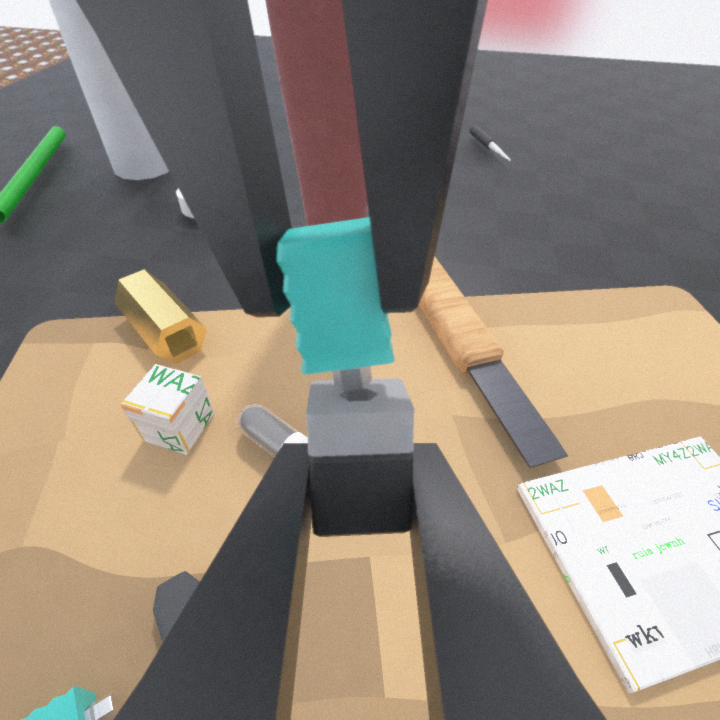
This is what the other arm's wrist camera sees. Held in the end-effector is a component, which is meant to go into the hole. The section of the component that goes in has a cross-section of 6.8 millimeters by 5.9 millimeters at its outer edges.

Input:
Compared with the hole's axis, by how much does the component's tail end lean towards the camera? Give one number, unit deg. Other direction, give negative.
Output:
9.1

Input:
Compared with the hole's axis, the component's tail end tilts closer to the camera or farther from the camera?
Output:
closer

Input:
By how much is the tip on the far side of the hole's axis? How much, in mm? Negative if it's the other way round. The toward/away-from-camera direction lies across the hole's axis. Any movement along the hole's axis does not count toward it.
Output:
1.0

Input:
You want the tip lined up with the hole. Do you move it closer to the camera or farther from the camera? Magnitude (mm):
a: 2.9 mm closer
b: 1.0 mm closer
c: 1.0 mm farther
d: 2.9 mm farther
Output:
b

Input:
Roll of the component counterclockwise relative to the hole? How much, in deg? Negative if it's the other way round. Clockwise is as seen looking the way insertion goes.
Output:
-2.8

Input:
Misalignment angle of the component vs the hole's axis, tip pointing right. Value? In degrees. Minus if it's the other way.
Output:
7.1

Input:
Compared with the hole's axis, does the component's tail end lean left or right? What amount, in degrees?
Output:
7.1° left

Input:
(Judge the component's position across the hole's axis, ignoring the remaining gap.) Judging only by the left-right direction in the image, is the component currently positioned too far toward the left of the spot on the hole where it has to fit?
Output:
Yes

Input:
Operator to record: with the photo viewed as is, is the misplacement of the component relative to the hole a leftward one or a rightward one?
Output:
Leftward

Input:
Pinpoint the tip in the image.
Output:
(353,383)

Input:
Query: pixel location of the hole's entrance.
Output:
(358,394)

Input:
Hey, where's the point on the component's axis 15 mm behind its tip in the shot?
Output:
(340,303)

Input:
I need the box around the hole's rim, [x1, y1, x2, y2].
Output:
[339, 388, 377, 401]

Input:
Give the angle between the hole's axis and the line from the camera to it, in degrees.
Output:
69.1

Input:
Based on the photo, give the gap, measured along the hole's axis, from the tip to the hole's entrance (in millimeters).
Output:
1.9

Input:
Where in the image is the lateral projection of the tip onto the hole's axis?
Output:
(358,384)

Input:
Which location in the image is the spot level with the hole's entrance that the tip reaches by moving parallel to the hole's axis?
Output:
(353,392)
